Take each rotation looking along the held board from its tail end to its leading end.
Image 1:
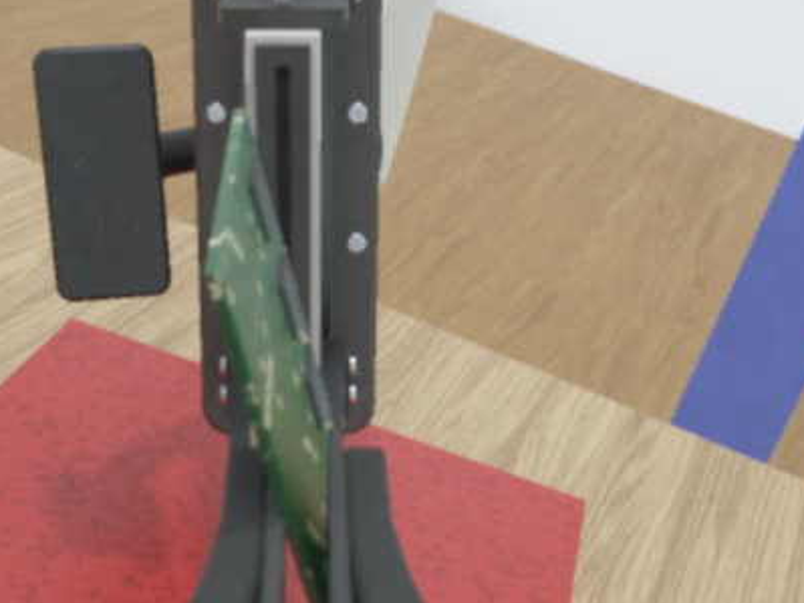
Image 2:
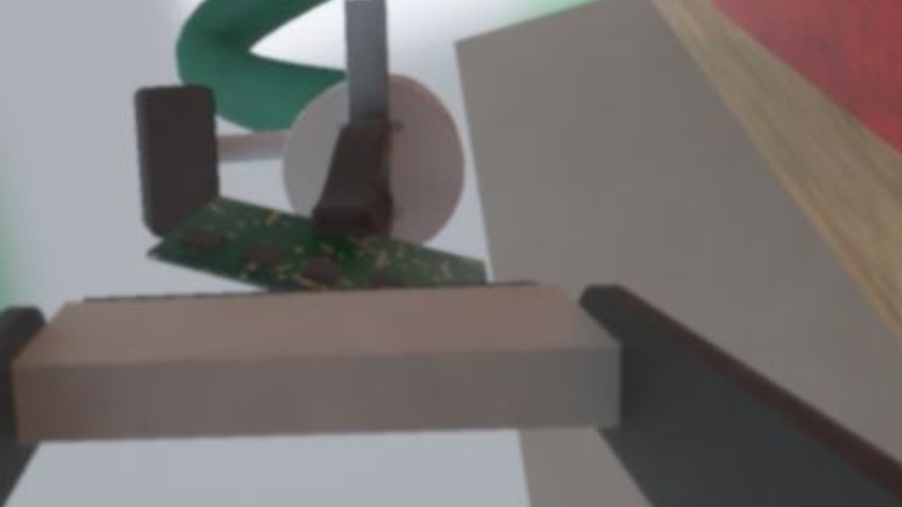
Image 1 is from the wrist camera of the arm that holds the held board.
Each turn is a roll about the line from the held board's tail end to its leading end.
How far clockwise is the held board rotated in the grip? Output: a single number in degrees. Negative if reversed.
-15
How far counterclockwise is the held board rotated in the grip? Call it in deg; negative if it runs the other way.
15
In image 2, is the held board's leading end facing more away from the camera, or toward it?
Toward
